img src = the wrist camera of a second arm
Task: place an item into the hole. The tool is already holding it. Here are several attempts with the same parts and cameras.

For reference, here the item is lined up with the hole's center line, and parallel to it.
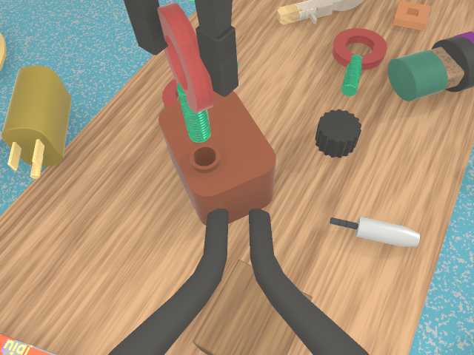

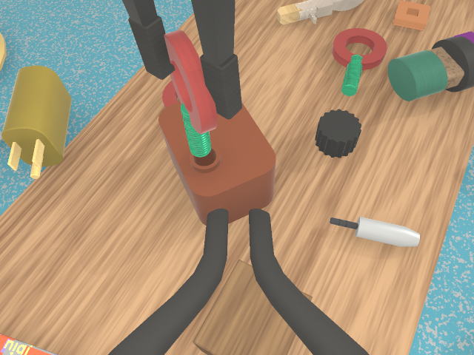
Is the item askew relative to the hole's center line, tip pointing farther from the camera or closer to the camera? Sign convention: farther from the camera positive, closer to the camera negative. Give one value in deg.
2

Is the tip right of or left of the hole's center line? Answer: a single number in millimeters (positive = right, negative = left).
-1
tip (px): (200, 148)

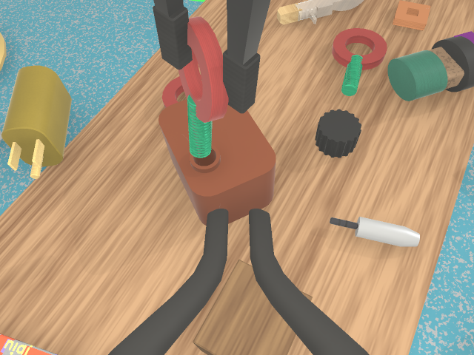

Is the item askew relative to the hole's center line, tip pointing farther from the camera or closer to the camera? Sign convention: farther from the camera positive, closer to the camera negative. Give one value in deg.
-6

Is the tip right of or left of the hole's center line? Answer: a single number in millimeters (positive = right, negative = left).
-1
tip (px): (200, 150)

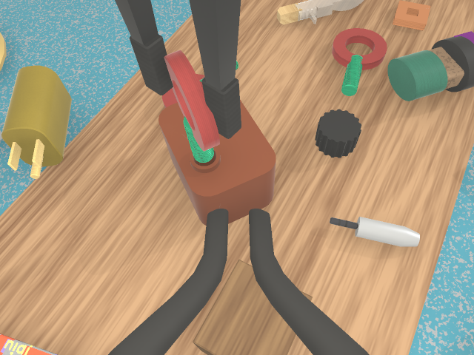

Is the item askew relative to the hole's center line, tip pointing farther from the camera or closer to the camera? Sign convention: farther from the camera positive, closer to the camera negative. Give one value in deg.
8
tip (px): (203, 153)
